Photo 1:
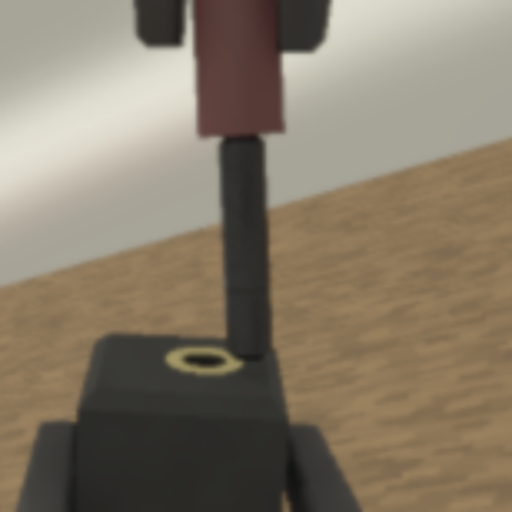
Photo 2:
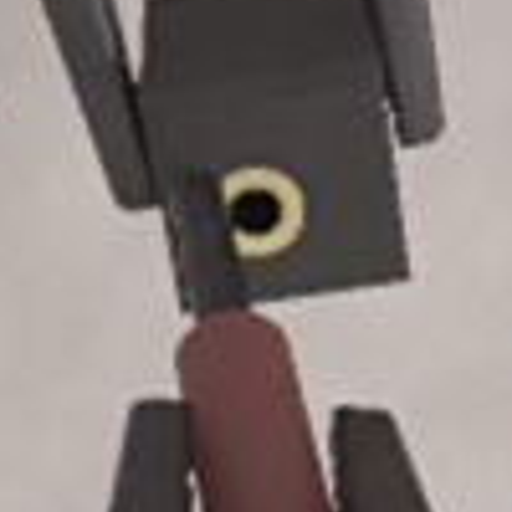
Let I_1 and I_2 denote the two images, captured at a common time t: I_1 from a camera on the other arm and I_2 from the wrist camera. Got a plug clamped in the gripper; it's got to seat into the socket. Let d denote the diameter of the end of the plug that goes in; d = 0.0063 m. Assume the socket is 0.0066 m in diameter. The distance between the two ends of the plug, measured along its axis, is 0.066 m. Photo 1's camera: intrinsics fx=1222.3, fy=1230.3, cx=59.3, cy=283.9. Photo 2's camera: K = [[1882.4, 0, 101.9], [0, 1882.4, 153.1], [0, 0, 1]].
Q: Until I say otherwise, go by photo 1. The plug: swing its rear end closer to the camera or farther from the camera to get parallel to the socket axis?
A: closer
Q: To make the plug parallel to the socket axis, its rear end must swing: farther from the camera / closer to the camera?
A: closer
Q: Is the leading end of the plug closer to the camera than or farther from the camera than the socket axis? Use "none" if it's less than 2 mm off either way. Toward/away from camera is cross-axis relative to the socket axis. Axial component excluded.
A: closer
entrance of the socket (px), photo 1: (204, 360)
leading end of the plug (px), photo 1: (250, 358)
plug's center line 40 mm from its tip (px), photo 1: (238, 59)
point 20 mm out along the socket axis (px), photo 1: (210, 220)
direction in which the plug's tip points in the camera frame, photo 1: [0.05, 0.99, 0.09]
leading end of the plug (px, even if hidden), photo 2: (196, 190)
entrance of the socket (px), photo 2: (255, 211)
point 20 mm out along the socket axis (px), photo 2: (263, 293)
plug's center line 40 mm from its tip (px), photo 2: (247, 423)
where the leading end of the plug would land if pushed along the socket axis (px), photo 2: (195, 182)
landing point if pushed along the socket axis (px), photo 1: (249, 374)
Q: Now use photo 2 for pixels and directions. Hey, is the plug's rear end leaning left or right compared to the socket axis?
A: right
